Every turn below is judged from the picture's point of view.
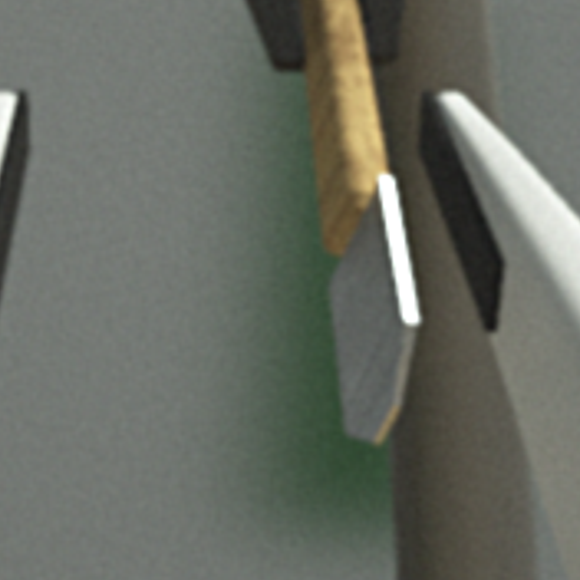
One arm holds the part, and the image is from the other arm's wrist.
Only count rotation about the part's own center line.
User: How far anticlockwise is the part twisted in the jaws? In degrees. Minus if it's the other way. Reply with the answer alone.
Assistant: -22
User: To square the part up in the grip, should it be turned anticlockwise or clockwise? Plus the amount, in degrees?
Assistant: anticlockwise, 22°
